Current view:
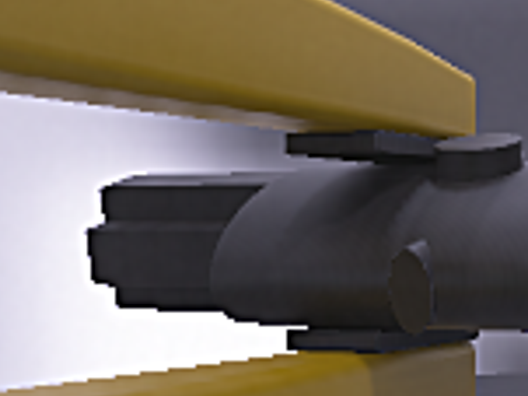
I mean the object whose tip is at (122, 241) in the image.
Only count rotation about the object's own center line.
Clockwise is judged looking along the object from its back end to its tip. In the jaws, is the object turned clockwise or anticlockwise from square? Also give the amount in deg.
14 degrees anticlockwise
